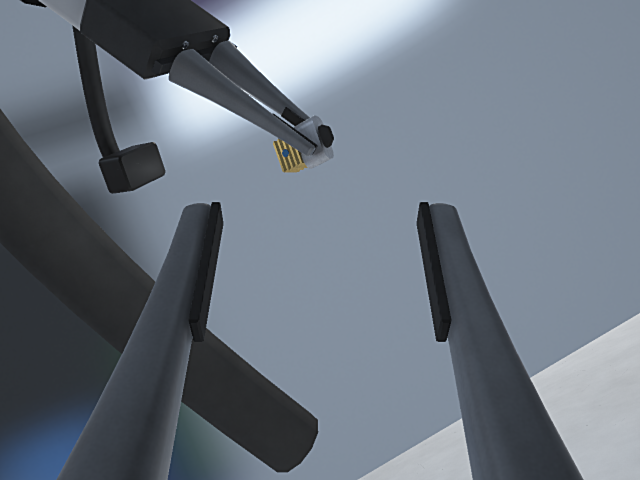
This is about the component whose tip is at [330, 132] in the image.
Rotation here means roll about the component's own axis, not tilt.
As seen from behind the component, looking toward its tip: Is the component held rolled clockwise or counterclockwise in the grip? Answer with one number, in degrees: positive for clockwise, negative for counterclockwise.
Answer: -19

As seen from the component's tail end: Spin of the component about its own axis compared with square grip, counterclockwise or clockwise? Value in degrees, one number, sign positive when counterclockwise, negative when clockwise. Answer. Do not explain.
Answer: 19
